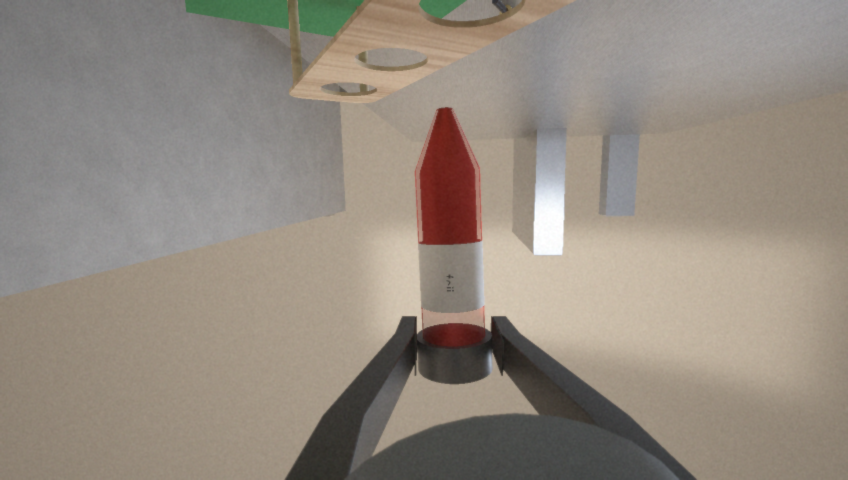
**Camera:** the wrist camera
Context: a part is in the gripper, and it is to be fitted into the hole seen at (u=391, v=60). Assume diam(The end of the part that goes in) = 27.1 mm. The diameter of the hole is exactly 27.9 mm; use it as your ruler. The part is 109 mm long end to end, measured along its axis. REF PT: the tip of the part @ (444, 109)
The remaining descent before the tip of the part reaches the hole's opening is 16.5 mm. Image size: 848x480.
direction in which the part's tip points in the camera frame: [-0.05, -0.99, -0.10]
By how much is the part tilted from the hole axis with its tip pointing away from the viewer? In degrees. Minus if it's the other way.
3
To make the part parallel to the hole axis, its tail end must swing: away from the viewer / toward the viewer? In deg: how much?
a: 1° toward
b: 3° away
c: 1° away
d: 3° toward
b
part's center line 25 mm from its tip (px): (447, 171)
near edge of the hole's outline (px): (388, 47)
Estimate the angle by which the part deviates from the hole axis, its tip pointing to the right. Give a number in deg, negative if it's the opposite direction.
-2
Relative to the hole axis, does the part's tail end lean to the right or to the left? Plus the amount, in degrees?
2° right
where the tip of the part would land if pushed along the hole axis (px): (444, 66)
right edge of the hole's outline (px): (428, 59)
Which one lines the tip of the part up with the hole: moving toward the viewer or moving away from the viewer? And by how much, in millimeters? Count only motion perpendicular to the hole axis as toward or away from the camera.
8.7 mm toward
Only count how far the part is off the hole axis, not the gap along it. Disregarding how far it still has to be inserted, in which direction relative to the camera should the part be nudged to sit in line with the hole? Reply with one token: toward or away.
toward
